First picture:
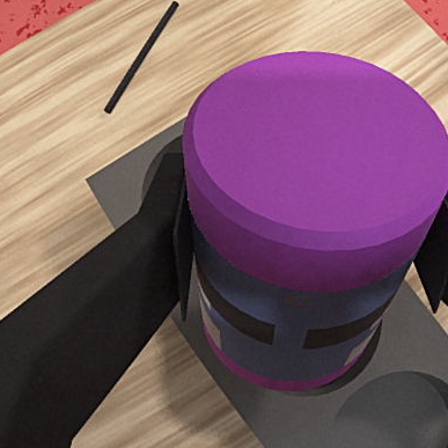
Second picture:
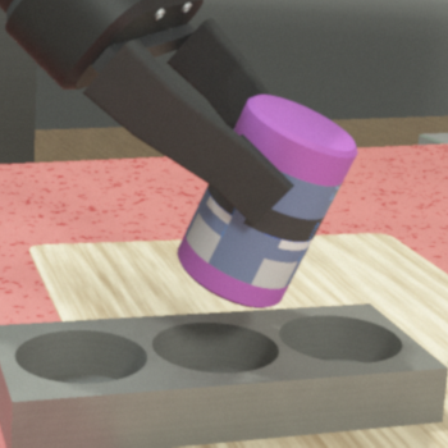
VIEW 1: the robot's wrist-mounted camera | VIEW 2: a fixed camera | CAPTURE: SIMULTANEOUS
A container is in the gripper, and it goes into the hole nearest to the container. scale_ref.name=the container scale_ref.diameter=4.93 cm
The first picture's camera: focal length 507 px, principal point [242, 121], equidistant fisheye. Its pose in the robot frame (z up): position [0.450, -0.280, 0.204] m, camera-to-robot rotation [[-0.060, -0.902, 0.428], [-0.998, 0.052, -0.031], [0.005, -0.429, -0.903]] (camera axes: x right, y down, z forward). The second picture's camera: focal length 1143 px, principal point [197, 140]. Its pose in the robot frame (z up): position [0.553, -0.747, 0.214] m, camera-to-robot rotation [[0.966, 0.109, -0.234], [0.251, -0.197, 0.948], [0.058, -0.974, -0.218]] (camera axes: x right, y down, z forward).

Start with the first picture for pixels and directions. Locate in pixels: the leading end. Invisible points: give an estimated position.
[287, 313]
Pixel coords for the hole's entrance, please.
[306, 321]
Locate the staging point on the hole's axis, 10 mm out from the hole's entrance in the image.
[310, 319]
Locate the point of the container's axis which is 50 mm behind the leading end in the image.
[306, 213]
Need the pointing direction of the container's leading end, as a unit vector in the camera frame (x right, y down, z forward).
[-0.01, 0.73, 0.68]
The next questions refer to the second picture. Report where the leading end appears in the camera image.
[228, 276]
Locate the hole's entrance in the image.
[215, 346]
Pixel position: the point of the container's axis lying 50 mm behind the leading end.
[277, 176]
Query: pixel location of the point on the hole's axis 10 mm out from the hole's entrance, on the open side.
[216, 324]
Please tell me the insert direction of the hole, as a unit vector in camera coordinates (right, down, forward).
[-0.06, 0.97, 0.22]
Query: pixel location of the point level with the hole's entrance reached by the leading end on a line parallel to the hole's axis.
[224, 339]
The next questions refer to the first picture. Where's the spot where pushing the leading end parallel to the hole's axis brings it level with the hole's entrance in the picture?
[280, 319]
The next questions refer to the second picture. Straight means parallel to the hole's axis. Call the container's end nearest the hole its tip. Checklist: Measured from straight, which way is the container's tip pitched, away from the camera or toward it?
The tip is pitched 6° away from the camera.
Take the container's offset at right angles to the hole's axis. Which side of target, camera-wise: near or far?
Far.
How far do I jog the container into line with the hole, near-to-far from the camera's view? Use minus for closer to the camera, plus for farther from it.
-9 mm
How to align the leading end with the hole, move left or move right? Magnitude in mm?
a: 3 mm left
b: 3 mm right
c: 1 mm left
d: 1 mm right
a
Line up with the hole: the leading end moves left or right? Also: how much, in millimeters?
left, 3 mm
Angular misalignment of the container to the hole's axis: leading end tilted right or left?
left
